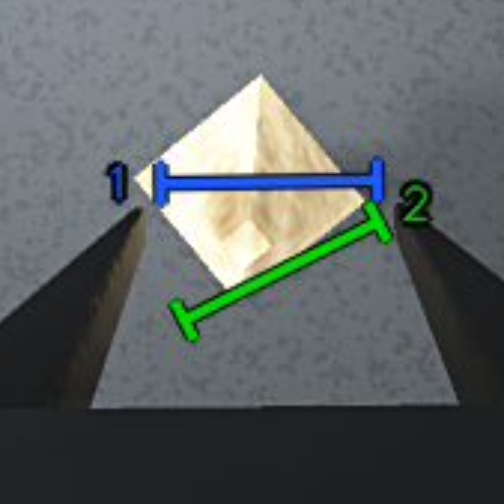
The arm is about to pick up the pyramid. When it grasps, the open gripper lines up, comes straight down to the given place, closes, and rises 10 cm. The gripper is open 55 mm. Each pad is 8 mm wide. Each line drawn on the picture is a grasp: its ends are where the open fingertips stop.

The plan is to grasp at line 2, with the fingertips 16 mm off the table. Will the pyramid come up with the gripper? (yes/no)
no
